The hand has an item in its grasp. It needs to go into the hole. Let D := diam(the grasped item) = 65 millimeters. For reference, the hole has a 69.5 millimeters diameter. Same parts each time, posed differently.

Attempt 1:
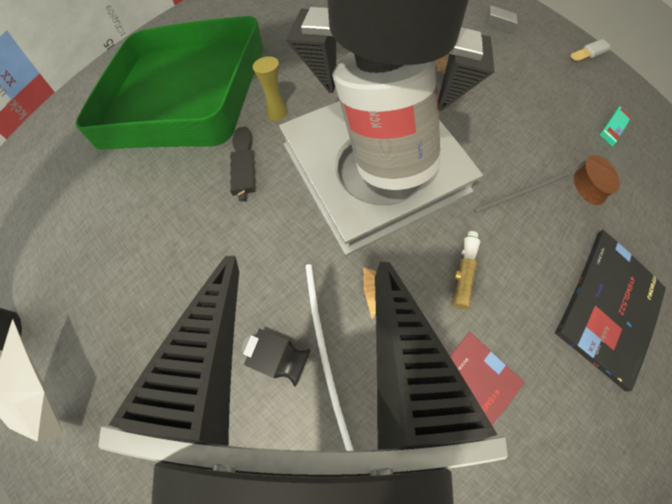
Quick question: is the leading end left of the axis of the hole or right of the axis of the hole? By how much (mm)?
Right, 13.7 mm
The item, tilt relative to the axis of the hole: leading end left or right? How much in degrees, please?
Right, 14.7°
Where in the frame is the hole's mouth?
(380, 165)
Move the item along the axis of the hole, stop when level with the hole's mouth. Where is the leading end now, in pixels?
(397, 169)
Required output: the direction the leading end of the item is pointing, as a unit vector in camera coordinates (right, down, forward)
[0.23, 0.56, 0.80]
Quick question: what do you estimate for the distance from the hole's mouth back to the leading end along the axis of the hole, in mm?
11.6 mm

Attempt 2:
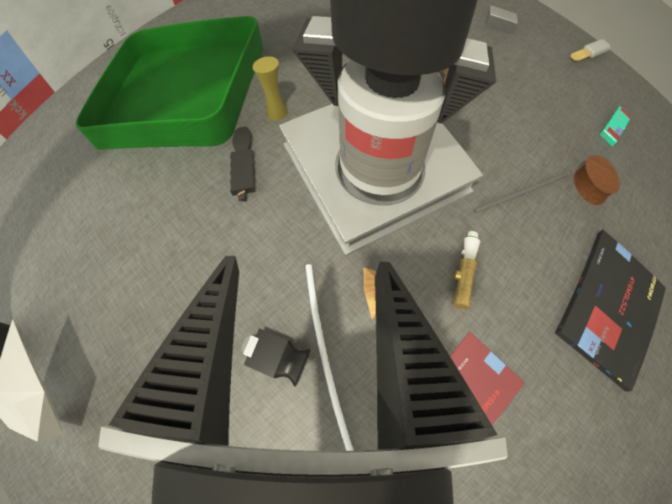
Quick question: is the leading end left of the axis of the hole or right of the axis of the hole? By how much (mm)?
0.0 mm
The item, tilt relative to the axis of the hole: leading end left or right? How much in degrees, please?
0.0°
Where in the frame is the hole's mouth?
(380, 165)
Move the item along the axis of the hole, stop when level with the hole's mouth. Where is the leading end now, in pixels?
(380, 165)
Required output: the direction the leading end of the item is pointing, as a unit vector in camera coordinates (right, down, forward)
[0.03, 0.35, 0.94]
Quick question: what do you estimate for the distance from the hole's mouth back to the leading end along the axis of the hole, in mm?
7.0 mm

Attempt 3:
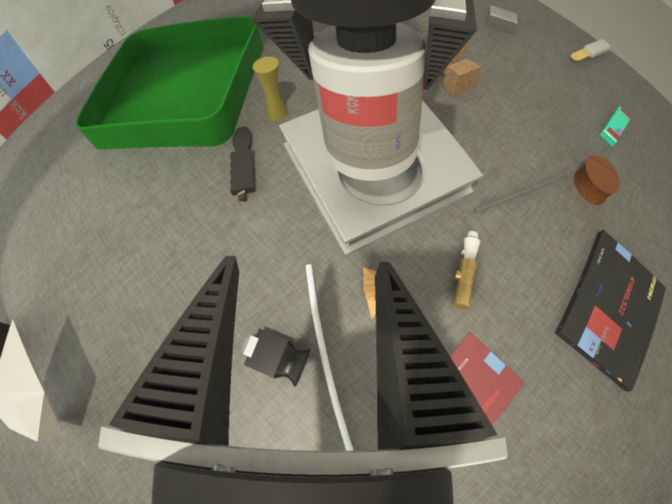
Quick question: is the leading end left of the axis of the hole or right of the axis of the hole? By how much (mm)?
Left, 8.1 mm
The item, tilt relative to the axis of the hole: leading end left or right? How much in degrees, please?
Right, 5.7°
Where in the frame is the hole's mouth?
(380, 165)
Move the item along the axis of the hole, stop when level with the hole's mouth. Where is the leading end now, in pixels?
(369, 173)
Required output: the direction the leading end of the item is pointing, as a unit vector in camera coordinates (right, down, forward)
[0.10, 0.49, 0.86]
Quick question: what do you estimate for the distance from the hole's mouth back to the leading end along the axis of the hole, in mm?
33.7 mm

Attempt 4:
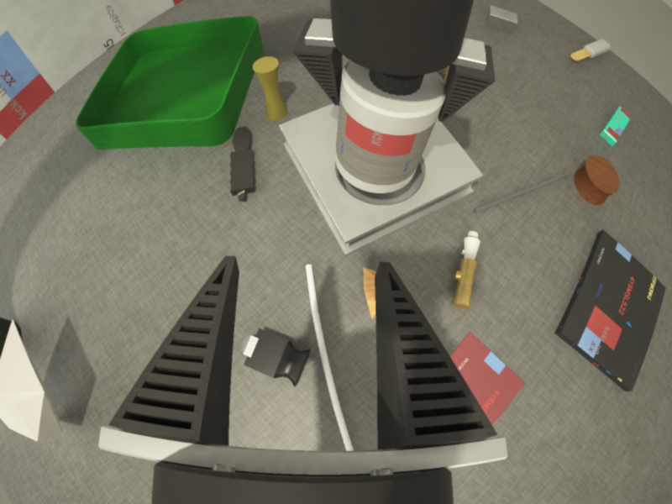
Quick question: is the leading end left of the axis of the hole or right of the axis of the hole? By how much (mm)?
Left, 4.4 mm
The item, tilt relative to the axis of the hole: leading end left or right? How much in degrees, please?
Left, 4.1°
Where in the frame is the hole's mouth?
(380, 165)
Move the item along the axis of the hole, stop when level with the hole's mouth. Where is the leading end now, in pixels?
(375, 162)
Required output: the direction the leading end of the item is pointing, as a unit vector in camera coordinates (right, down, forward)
[-0.05, 0.37, 0.93]
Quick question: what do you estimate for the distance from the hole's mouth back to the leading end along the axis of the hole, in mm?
4.0 mm
